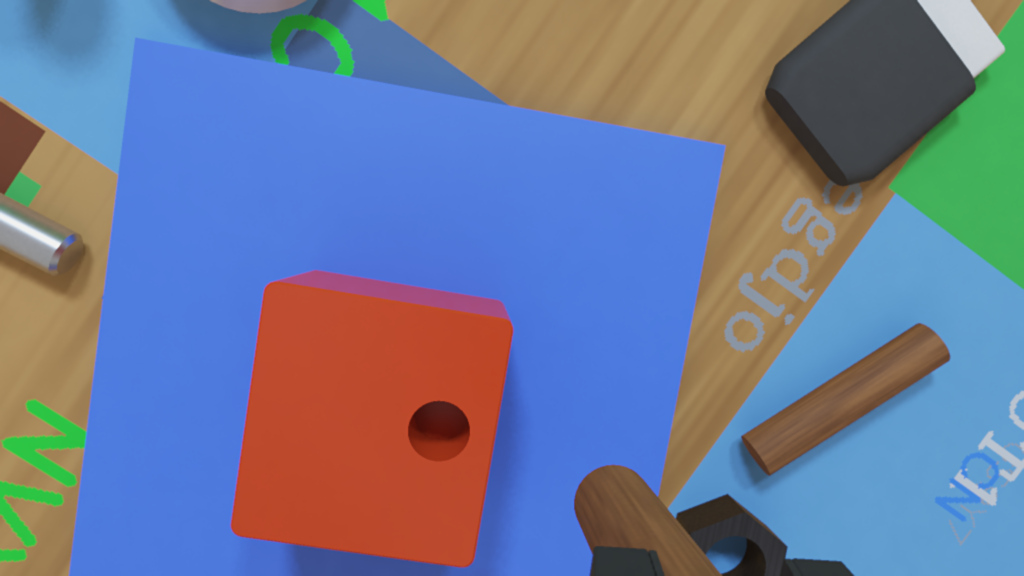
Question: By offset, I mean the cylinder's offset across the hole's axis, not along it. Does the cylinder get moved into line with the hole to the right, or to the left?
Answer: left

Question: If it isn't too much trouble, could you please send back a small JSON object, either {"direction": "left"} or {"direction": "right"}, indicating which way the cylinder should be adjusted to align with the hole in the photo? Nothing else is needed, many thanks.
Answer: {"direction": "left"}

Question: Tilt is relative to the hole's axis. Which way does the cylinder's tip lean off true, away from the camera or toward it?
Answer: Away

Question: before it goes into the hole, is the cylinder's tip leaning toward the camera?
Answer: no

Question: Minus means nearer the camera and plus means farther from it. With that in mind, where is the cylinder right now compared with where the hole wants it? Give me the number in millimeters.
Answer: +6.2 mm

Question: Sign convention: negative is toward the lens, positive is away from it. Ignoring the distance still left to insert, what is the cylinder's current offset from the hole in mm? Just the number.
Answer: 6.2
